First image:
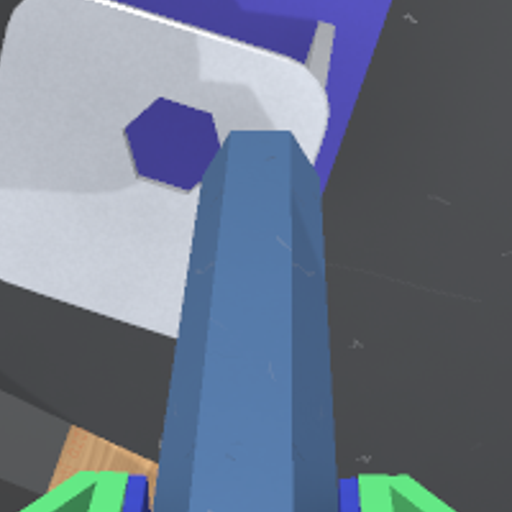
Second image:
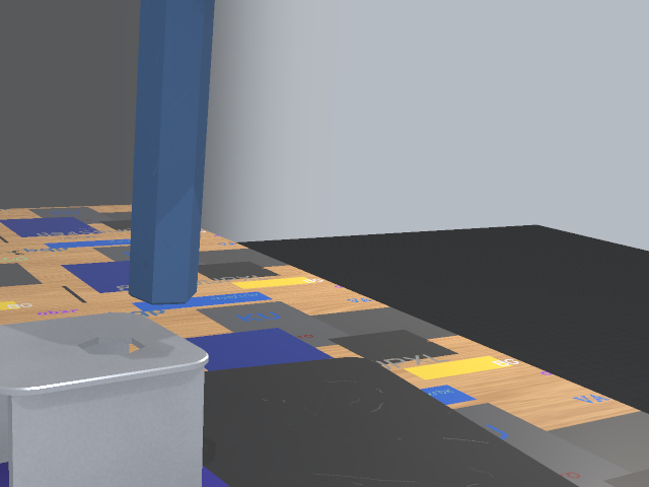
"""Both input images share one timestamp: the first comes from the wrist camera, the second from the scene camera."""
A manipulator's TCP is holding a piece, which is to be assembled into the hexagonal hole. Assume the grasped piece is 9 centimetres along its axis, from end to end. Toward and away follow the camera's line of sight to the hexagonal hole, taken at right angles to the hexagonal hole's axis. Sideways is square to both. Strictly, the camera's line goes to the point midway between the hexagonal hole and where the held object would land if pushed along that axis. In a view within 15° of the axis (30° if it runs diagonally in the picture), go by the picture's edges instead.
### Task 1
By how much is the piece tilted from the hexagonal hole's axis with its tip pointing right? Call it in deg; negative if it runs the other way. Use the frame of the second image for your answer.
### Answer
-1.9
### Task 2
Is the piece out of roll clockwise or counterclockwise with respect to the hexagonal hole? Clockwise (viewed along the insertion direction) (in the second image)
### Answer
Counterclockwise
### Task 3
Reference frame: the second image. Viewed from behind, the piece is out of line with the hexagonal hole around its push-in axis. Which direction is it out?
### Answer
Counterclockwise
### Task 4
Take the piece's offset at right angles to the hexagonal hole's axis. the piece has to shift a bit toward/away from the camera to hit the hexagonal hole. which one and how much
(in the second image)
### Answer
away, 9.6 mm
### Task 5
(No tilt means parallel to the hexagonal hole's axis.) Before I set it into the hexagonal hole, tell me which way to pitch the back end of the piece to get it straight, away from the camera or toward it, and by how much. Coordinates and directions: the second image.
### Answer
Away from the camera by 4.8°
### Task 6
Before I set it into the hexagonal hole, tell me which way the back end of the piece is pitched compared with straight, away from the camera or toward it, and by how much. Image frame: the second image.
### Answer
Toward the camera by 4.8°
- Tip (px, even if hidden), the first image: [261, 175]
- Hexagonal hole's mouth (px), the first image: [173, 146]
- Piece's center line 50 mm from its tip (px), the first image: [250, 395]
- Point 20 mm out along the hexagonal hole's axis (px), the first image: [147, 203]
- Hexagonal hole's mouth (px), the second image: [111, 345]
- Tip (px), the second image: [162, 295]
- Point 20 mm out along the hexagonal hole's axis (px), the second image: [111, 266]
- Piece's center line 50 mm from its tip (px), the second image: [174, 81]
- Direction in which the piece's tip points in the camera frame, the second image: [-0.10, 0.96, 0.27]
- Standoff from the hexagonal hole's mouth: 15.1 mm
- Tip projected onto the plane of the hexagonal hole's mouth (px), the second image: [161, 357]
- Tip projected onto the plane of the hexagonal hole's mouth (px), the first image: [271, 134]
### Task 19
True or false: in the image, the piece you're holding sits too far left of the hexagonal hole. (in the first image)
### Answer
False
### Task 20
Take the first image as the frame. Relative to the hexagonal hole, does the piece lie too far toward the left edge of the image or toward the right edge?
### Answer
It lies too far toward the right edge.
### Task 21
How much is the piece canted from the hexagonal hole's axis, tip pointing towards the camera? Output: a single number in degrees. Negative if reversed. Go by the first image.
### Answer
0.0
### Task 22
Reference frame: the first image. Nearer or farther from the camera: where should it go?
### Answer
farther
